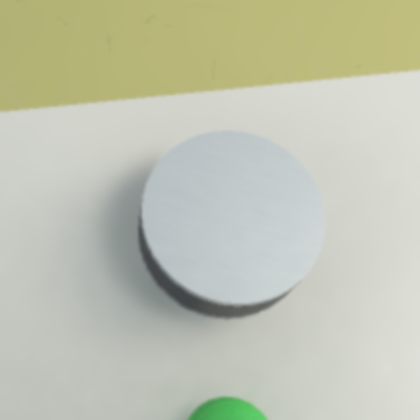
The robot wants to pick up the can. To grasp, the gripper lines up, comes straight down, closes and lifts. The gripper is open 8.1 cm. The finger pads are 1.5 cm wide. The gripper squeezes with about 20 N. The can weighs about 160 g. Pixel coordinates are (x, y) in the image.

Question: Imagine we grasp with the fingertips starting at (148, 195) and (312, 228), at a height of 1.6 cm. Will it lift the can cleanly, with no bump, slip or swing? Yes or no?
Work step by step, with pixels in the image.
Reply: Way in: a finger hits the can at (147, 195).
Answer: No
